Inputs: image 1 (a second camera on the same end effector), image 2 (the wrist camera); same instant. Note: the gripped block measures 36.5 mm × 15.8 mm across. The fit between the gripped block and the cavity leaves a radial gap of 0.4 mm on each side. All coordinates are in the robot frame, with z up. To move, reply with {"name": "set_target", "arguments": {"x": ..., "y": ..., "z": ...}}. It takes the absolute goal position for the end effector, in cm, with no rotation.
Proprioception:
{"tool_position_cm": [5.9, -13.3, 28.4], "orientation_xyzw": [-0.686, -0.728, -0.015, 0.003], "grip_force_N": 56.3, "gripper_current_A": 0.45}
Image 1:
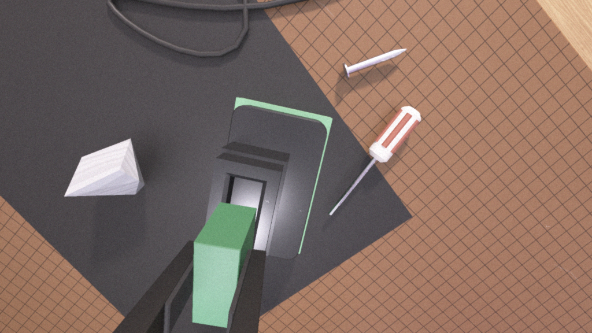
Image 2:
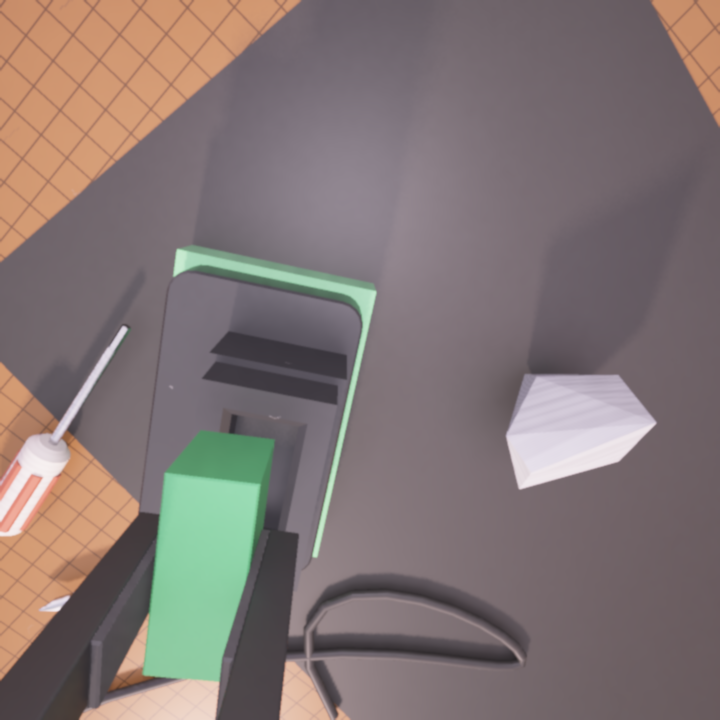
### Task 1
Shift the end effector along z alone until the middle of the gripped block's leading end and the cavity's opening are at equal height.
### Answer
{"name": "set_target", "arguments": {"x": 5.9, "y": -13.3, "z": 26.5}}
